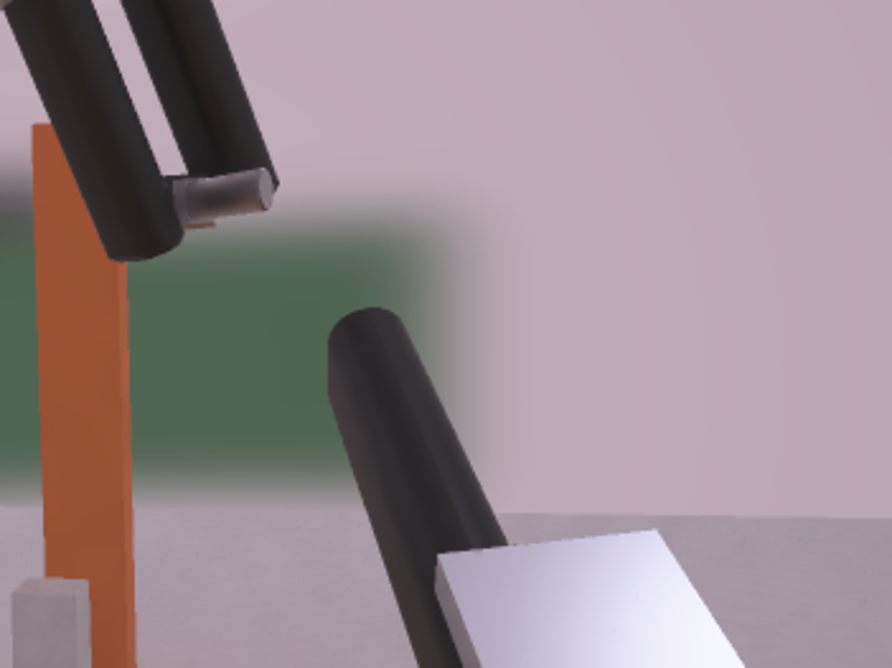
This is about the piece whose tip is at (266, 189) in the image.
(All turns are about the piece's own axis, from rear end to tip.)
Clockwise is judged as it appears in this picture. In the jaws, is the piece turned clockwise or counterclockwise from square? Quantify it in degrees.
clockwise, 19°

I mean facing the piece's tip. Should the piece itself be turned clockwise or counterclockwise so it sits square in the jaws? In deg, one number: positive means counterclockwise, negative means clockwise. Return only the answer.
19

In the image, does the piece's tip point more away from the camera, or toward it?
toward
